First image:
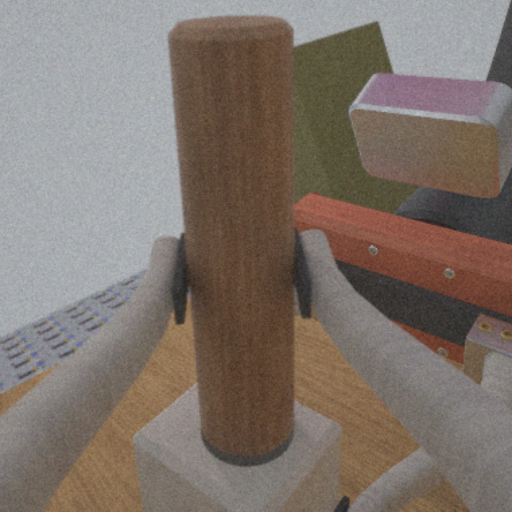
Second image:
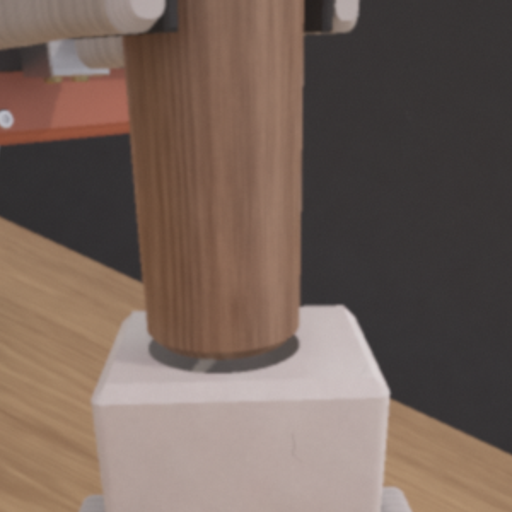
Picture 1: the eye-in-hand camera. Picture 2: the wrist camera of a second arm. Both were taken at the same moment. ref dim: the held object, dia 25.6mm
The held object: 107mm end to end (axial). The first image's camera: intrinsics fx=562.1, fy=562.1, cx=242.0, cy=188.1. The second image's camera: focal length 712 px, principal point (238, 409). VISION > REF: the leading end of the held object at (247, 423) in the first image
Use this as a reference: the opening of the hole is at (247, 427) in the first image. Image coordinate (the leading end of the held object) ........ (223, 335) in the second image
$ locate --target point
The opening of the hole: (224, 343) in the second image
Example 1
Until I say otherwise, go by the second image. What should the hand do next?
It's lined up and straight, so guide it straight in.
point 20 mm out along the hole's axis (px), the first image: (245, 369)
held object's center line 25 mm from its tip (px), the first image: (244, 349)
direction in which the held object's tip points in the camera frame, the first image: [0.04, 0.92, 0.39]
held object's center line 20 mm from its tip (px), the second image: (219, 215)
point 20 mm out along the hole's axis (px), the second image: (219, 225)
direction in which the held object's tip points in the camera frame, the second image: [0.02, 0.90, 0.44]
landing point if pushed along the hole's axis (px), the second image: (224, 343)
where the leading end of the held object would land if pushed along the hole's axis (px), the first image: (247, 427)
